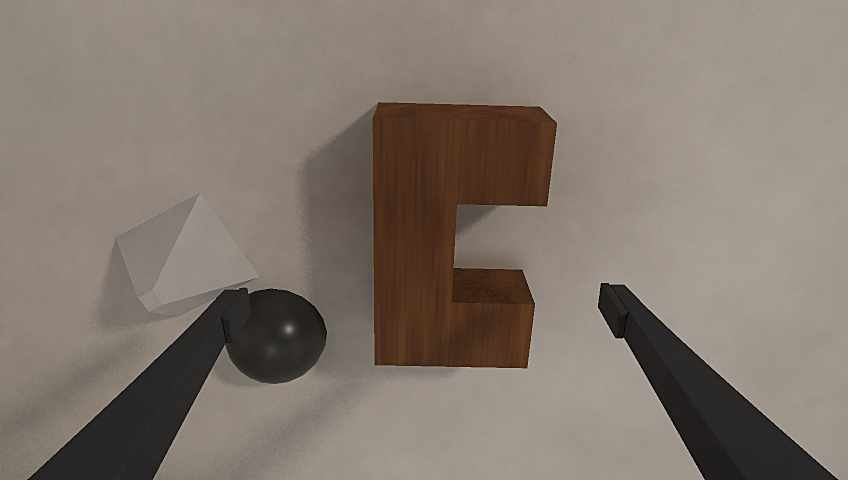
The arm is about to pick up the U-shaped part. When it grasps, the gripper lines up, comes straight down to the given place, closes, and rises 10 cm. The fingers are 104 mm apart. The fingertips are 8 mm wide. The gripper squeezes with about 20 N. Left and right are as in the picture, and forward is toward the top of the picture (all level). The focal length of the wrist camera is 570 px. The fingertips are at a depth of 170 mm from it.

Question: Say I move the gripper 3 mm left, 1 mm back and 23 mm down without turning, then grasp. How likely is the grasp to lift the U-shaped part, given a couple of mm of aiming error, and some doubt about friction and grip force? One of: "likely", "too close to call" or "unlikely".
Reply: unlikely

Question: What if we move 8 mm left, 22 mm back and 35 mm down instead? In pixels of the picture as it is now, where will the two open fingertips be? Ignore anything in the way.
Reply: [260, 305] and [542, 301]

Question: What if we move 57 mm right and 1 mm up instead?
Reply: [442, 301] and [793, 296]
